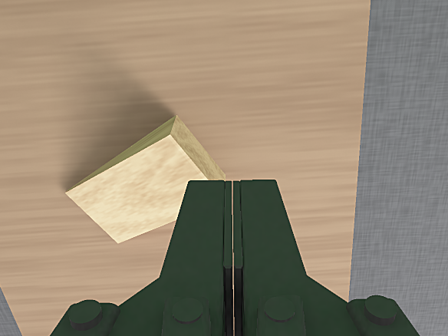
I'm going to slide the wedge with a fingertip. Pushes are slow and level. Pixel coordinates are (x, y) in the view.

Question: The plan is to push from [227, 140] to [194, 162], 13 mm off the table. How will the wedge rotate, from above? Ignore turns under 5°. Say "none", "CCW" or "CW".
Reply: none
